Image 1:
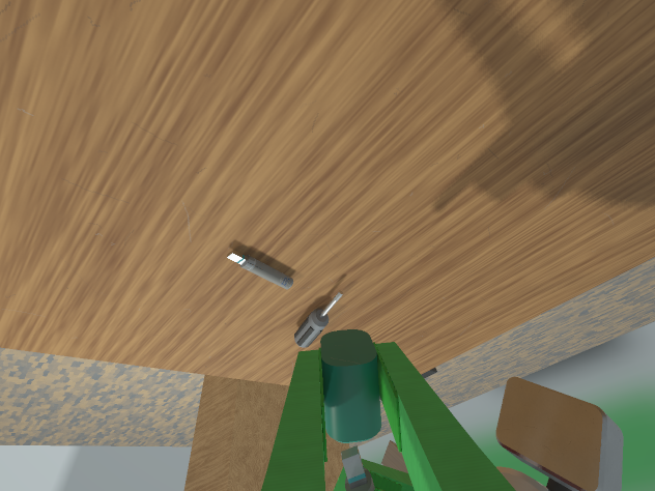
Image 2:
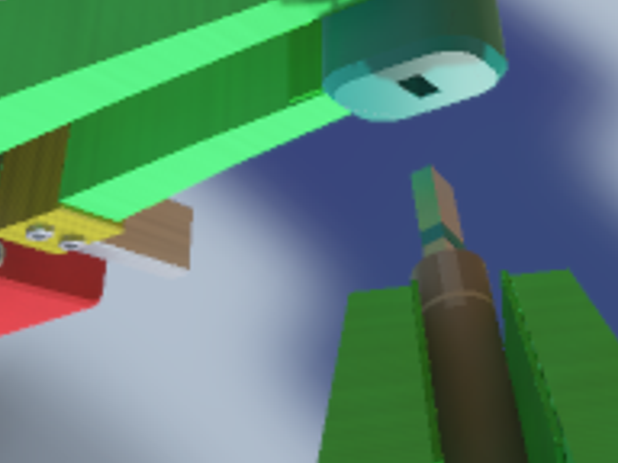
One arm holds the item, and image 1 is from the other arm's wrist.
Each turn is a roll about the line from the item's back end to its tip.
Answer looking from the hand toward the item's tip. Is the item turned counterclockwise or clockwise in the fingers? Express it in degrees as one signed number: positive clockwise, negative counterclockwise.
-28

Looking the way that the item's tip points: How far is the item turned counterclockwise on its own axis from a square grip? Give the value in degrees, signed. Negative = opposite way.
+28
